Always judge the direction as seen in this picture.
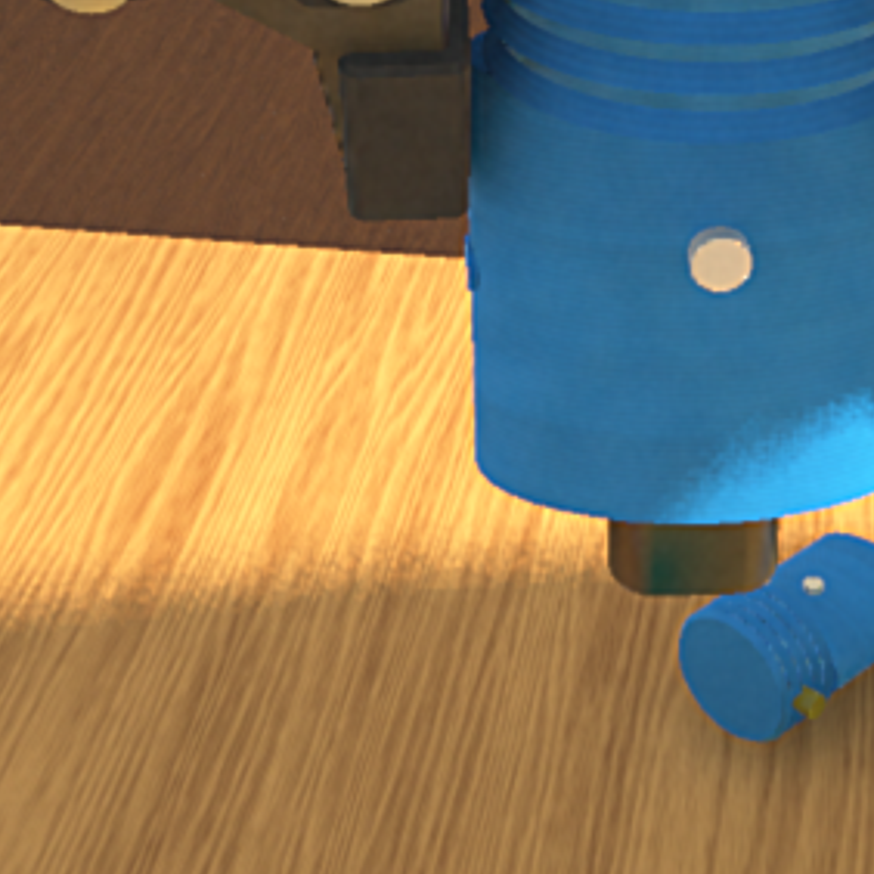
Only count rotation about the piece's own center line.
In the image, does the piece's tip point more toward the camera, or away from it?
Away
